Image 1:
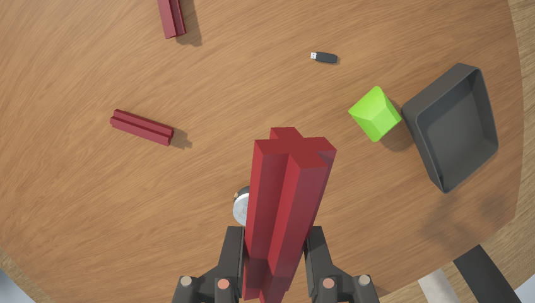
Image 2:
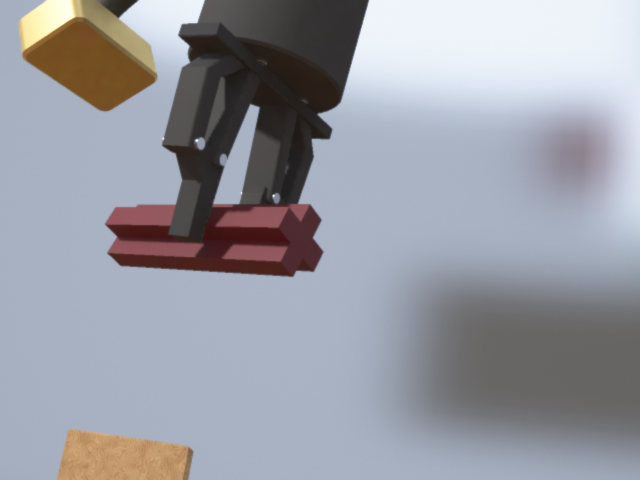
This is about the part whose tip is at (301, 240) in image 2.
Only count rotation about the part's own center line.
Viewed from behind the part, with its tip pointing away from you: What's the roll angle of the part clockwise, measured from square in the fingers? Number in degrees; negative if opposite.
-18

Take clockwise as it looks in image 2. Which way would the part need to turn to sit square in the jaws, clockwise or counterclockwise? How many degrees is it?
Counterclockwise, 18°

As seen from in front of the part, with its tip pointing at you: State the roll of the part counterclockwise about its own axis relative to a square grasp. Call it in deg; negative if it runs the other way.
-18
